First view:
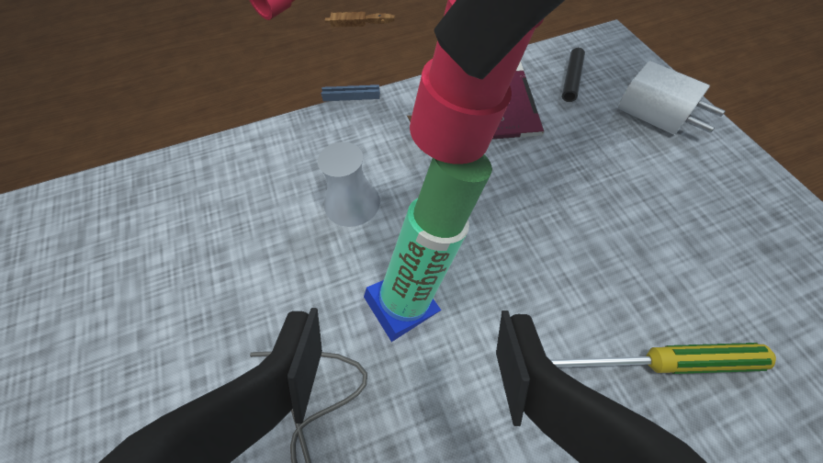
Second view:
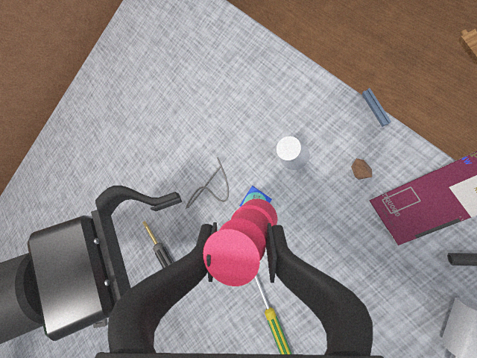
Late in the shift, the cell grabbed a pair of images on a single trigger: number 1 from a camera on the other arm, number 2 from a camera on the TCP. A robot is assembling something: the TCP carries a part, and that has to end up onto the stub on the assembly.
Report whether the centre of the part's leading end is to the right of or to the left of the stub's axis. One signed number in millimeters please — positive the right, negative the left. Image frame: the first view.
-8.6
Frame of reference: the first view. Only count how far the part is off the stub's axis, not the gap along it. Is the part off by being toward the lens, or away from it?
Away from the lens, 7.5 mm.
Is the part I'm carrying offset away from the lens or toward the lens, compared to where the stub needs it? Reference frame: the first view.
It's offset away from the lens.
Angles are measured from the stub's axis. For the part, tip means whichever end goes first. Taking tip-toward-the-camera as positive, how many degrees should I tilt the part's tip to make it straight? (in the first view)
9 degrees
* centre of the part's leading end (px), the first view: (449, 133)
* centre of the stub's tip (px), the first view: (463, 160)
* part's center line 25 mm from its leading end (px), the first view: (469, 78)
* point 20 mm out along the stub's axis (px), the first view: (483, 115)
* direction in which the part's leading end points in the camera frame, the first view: [-0.18, 0.54, 0.82]
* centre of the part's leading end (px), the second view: (257, 217)
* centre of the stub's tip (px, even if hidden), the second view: (249, 227)
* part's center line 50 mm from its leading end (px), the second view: (240, 243)
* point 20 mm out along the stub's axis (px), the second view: (247, 237)
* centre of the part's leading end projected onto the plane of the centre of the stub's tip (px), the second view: (258, 216)
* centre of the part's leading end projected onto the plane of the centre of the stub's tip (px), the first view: (446, 141)
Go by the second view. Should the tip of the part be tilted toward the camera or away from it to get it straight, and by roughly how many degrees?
Away from the camera, 2°
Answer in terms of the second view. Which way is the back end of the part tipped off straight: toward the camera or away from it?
The back end is tipped away from the camera.
